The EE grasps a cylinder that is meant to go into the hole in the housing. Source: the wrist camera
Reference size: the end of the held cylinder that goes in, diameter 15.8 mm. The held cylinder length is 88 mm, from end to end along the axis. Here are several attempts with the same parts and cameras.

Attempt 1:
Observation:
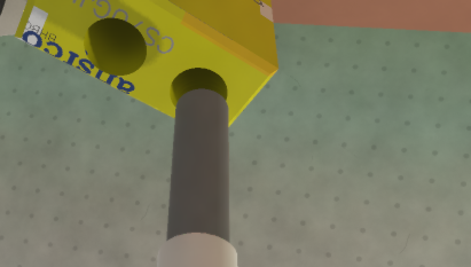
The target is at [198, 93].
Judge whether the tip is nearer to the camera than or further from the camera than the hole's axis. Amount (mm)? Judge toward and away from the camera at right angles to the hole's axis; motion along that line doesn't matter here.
4 mm nearer
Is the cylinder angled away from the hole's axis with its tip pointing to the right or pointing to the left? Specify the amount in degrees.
1 degree right
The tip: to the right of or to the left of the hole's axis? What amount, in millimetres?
1 mm right
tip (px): [202, 111]
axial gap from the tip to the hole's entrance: 14 mm

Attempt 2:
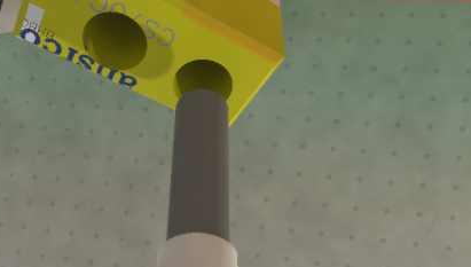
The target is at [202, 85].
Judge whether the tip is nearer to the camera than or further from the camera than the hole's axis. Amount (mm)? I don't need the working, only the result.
0 mm
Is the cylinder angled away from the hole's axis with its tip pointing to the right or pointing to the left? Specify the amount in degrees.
0 degrees
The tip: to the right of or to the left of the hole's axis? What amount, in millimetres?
0 mm
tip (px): [202, 111]
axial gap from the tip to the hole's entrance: 12 mm

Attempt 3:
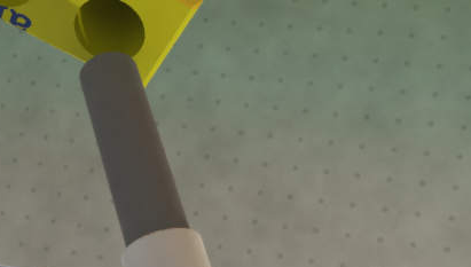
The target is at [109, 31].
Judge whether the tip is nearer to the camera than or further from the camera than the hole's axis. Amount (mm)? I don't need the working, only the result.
7 mm further
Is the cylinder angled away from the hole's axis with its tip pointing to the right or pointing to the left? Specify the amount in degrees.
21 degrees left
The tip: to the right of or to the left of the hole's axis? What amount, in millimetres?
2 mm right
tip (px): [108, 74]
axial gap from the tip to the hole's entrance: 8 mm

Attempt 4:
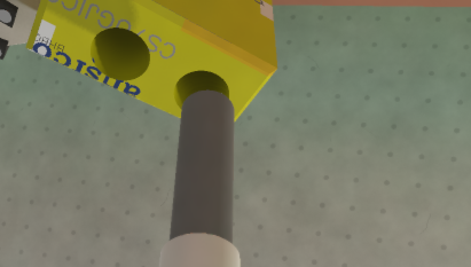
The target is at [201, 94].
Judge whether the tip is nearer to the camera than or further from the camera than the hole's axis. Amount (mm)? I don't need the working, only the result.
10 mm nearer
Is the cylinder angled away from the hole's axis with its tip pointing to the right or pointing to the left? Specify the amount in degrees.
1 degree right
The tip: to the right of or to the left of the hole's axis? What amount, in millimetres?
2 mm right
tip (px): [207, 112]
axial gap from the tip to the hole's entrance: 20 mm

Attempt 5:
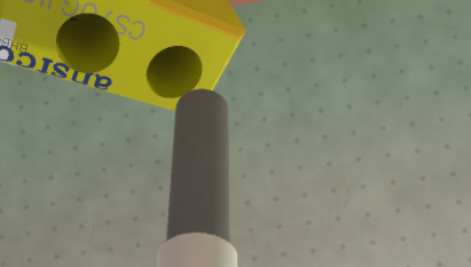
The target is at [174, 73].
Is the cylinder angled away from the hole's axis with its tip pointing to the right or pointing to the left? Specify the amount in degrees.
17 degrees right
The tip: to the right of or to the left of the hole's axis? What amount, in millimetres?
3 mm right
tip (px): [202, 111]
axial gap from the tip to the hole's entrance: 22 mm

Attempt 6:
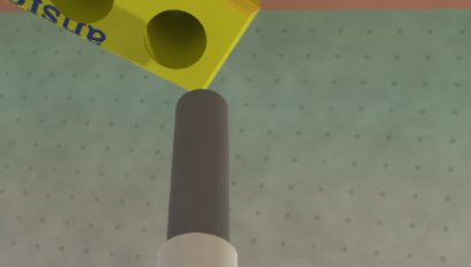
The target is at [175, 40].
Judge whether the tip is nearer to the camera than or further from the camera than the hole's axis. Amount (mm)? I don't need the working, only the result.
13 mm further
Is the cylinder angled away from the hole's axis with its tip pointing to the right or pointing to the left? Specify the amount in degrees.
0 degrees
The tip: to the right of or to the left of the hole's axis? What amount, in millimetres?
9 mm right
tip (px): [202, 111]
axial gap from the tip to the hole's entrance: 15 mm

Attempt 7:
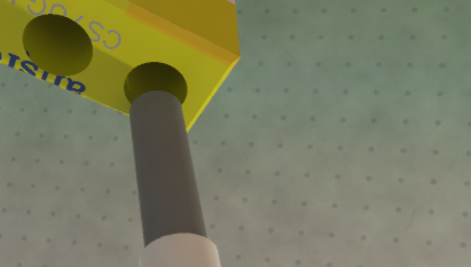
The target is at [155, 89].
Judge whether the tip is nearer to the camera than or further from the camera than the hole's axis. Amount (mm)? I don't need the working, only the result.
5 mm further
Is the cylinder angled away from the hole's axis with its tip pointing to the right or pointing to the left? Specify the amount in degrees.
7 degrees left
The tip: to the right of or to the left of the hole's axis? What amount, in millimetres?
0 mm
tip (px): [155, 112]
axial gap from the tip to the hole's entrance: 4 mm

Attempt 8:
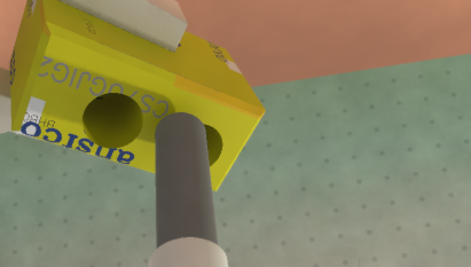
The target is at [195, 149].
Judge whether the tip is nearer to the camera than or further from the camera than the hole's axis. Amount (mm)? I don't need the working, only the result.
10 mm nearer
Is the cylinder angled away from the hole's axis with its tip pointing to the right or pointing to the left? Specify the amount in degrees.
12 degrees right
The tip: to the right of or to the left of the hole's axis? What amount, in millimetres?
3 mm left
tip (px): [180, 134]
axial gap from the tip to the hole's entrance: 4 mm
